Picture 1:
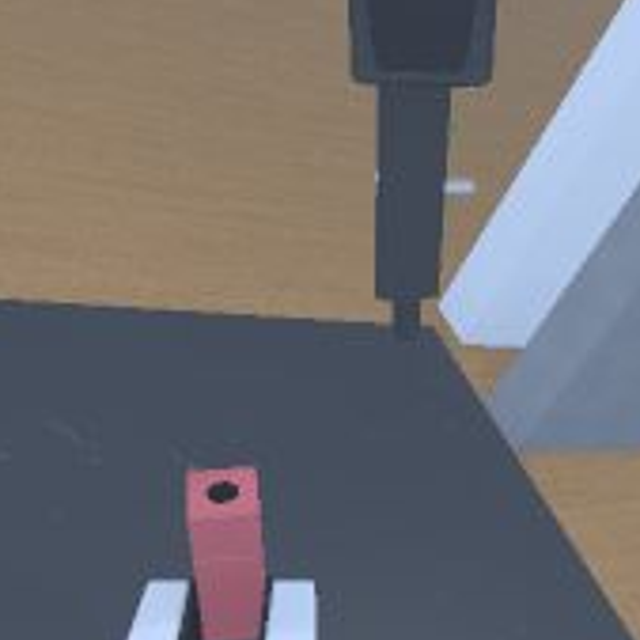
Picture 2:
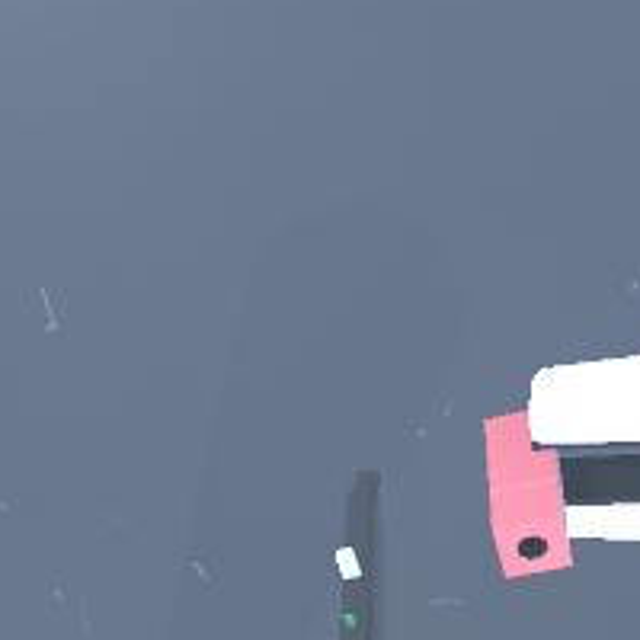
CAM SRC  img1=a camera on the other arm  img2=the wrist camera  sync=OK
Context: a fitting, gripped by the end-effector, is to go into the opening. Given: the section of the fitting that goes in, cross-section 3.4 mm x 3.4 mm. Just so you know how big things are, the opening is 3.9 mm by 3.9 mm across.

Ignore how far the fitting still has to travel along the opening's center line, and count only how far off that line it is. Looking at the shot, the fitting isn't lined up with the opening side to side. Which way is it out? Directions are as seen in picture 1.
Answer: Right
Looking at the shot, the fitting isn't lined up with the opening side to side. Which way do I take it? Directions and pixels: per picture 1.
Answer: Left
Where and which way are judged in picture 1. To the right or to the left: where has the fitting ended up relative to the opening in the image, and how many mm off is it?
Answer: To the right, 24 mm
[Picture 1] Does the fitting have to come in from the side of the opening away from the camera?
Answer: Yes
